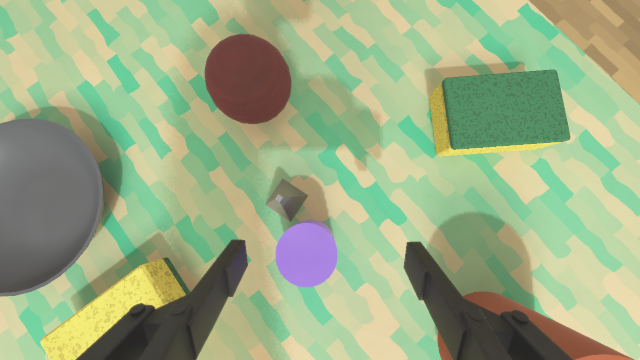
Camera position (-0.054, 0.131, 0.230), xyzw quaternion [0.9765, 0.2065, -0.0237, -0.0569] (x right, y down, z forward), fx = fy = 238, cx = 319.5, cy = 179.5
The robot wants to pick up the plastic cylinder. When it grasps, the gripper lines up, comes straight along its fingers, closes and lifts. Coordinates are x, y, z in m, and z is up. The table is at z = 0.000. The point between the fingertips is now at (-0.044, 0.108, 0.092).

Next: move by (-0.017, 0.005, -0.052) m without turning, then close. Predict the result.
It's held firmly, and lifts cleanly.
